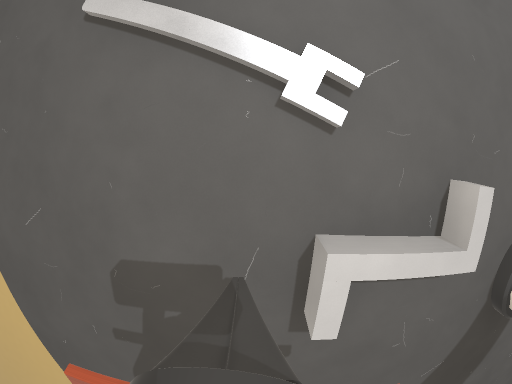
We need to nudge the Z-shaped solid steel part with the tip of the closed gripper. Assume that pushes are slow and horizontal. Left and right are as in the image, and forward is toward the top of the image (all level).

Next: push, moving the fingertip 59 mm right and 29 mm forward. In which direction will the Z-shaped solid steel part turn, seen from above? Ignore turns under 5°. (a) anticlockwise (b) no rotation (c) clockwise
c
